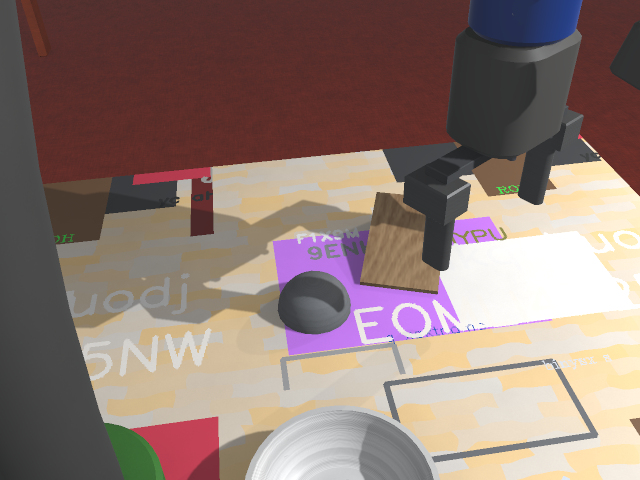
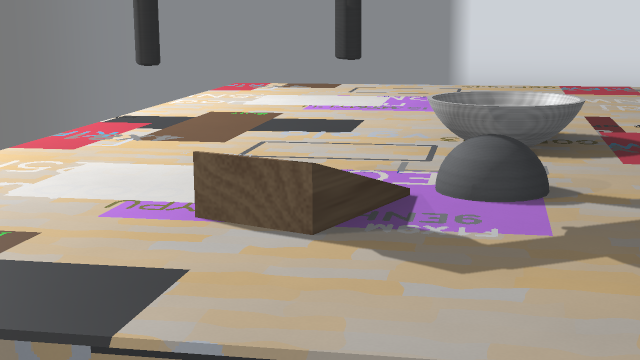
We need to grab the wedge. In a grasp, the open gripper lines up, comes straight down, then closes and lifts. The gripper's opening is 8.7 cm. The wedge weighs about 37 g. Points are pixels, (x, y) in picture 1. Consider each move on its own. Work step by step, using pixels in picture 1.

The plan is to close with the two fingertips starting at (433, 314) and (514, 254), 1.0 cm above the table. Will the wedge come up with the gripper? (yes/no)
Way in: clear.
Between the pads: nothing. They close 2.2 cm to the side of it.
Answer: no

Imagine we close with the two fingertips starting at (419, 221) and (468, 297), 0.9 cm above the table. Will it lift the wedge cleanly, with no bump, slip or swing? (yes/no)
Way in: a finger hits the wedge at (427, 197).
Answer: no
